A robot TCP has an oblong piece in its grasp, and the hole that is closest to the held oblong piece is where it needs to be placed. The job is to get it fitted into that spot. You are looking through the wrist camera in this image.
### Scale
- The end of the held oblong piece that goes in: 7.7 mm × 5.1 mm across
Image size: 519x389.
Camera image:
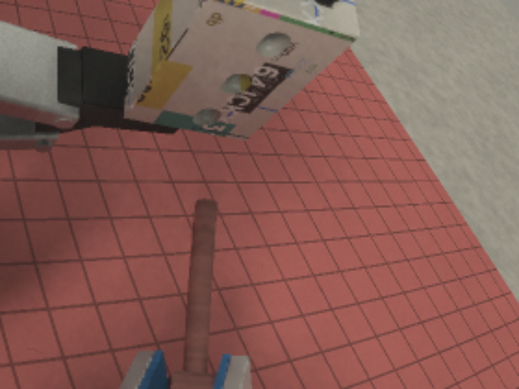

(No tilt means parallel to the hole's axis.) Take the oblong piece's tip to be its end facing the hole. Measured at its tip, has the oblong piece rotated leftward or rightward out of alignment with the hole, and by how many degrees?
Rightward, 7°

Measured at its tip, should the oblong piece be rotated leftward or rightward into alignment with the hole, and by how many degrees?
Leftward, 7°

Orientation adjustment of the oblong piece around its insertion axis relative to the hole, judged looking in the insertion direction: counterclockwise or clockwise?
clockwise

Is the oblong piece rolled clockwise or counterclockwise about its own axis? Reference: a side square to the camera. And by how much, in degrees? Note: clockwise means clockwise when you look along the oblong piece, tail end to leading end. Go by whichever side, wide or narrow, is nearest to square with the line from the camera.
Clockwise, 6 degrees

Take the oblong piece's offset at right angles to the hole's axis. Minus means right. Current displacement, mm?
1 mm

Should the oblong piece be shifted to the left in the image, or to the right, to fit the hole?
It should be shifted to the right.
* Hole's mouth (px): [206, 117]
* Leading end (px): [206, 204]
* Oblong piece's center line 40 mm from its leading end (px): [194, 375]
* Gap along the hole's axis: 23 mm
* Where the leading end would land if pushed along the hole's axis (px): [203, 120]
